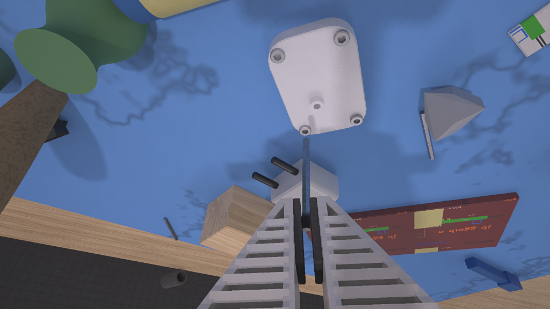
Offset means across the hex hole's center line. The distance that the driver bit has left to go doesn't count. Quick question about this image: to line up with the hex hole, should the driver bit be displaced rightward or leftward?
It should be displaced rightward.
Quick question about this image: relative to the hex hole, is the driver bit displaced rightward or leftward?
It's displaced leftward.
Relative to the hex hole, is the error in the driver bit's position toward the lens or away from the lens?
Toward the lens
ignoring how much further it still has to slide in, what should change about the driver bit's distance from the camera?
make it farther
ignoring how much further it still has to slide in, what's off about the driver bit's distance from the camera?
it's too close
